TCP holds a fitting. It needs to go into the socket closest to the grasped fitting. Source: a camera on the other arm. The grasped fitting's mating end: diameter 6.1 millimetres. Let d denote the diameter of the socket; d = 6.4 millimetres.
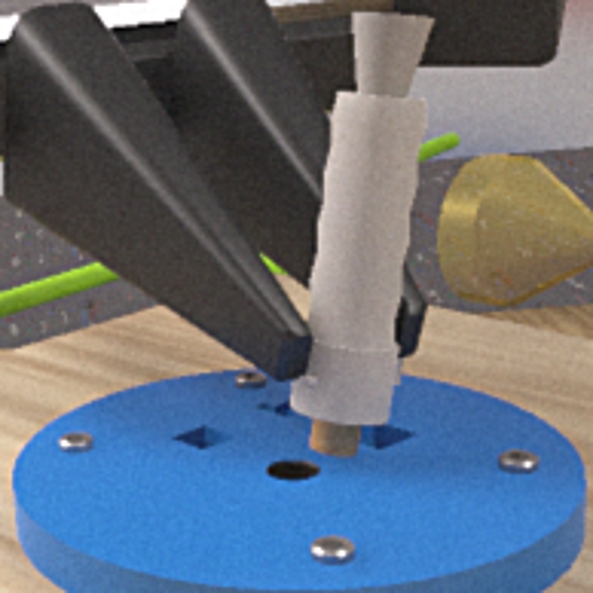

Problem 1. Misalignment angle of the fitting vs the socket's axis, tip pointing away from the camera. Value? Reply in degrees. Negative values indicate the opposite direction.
-6
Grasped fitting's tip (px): [333, 449]
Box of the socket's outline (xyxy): [268, 460, 318, 479]
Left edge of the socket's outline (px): [268, 470]
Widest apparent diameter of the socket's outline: 50 px
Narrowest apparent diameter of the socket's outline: 19 px
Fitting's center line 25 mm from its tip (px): [359, 261]
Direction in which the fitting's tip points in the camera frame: [-0.09, 0.98, 0.16]
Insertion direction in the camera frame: [0.09, 0.97, 0.23]
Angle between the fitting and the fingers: 68°
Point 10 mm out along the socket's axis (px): [289, 397]
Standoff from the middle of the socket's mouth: 1.9 mm
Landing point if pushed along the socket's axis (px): [334, 463]
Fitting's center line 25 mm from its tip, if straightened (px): [327, 264]
